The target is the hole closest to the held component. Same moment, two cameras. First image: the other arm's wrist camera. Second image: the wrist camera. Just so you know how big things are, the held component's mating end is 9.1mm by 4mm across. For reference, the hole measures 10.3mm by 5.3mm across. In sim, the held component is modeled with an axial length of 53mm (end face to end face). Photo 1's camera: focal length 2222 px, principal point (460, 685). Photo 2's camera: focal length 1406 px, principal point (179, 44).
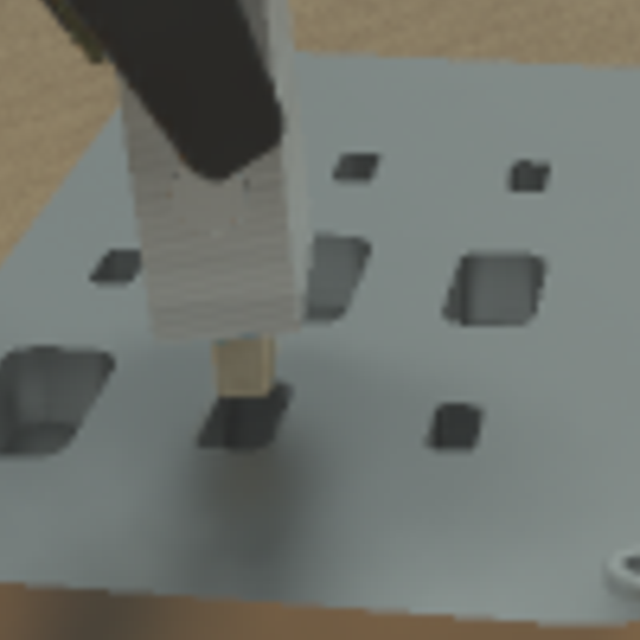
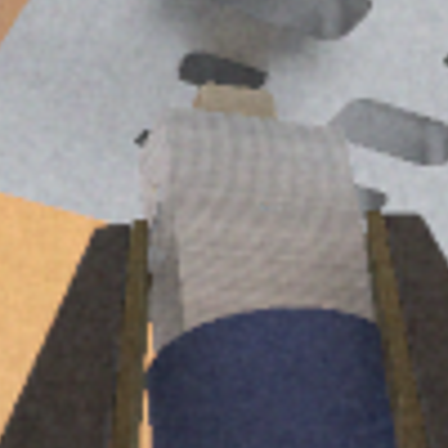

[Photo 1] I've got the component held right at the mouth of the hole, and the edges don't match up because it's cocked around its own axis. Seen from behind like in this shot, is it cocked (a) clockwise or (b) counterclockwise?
b
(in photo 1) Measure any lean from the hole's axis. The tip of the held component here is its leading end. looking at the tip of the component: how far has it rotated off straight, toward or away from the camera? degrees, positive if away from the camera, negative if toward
-6°
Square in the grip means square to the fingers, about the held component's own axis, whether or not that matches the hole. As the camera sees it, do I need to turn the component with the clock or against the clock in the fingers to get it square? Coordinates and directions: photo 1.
against
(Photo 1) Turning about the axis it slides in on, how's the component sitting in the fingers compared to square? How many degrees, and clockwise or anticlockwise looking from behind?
21 degrees clockwise
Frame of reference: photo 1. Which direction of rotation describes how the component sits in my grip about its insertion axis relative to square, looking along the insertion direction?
Clockwise
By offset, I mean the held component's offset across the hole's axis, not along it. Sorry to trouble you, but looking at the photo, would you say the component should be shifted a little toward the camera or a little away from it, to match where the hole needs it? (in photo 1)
toward
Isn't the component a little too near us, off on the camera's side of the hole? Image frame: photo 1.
No
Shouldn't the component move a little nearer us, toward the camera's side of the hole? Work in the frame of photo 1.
Yes
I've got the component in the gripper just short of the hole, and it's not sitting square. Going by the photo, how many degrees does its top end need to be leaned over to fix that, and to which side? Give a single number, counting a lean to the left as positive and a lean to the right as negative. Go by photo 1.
-3°
